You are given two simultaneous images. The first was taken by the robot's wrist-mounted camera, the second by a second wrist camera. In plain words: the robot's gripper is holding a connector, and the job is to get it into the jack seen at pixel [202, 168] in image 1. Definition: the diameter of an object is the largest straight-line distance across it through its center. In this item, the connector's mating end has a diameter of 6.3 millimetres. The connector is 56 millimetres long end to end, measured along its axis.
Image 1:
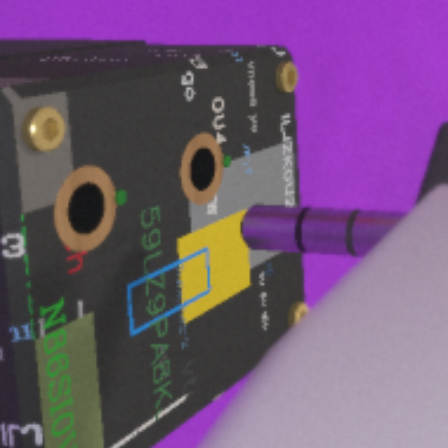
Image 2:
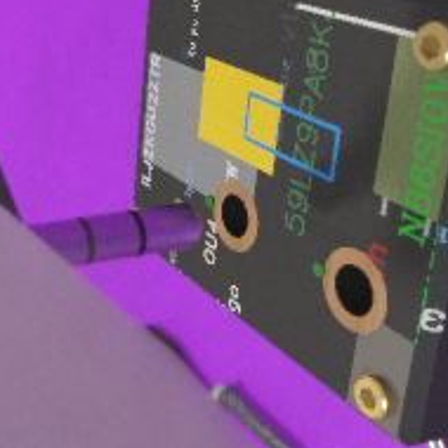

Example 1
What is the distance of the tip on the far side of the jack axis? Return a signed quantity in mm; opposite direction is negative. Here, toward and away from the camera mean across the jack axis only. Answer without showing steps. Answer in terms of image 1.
-9.3
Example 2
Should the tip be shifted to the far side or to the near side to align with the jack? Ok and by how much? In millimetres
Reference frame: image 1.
far side, 9.3 mm
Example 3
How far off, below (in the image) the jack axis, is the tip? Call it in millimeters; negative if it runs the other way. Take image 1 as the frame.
8.0
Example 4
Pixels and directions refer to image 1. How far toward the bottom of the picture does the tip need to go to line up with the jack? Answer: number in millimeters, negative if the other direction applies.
-8.0
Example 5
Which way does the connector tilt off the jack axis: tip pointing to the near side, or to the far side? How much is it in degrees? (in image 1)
0 deg
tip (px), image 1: x=249, y=226
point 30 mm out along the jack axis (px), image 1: x=379, y=178
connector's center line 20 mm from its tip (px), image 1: x=379, y=234
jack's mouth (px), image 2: x=234, y=215
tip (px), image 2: x=193, y=224
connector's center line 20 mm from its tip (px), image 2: x=59, y=244
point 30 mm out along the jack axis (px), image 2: x=56, y=239
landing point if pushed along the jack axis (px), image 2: x=286, y=211
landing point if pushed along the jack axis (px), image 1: x=159, y=219
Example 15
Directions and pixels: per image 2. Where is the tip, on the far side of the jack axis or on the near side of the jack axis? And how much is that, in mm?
near side, 12.3 mm
